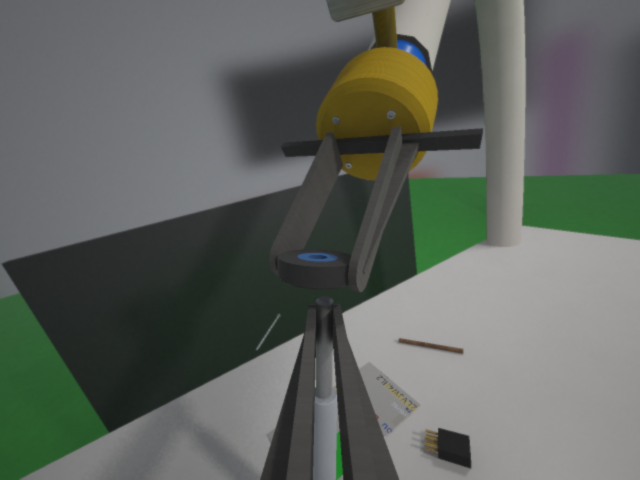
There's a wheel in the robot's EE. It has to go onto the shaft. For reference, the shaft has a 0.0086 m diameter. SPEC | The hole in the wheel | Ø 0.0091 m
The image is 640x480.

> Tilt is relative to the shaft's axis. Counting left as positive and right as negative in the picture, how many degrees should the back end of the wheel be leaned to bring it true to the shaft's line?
2°
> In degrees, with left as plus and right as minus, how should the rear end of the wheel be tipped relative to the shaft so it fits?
+2°
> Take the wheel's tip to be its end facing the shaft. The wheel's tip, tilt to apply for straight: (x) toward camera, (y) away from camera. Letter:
y
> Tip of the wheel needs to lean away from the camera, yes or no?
Yes
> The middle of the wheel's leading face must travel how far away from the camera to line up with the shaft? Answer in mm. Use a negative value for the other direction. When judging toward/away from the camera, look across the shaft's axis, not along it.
1.3
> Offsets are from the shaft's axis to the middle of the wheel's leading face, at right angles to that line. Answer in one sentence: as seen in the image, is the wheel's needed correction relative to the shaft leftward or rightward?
Its needed correction is rightward.
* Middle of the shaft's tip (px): (324,298)
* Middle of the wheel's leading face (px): (316,276)
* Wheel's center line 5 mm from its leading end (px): (317,266)
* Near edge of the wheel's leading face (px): (316,290)
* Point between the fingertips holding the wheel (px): (312,279)
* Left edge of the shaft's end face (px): (318,298)
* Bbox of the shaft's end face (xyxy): [318, 296, 330, 301]
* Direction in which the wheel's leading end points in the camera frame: [-0.04, 0.99, 0.15]
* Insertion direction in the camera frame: [0.00, 0.98, 0.22]
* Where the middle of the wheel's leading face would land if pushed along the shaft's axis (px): (316,299)
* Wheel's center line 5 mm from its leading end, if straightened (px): (316,266)
